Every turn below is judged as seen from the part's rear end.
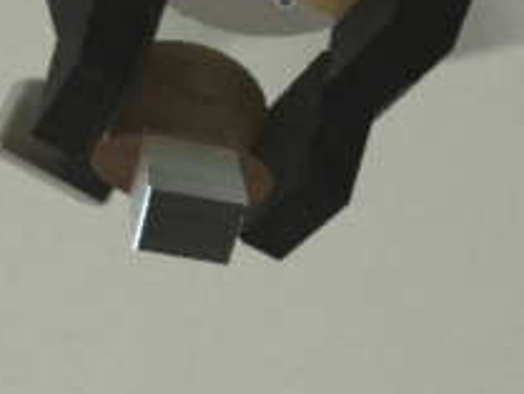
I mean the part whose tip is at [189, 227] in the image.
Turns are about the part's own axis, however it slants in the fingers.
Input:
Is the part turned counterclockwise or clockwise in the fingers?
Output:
Clockwise
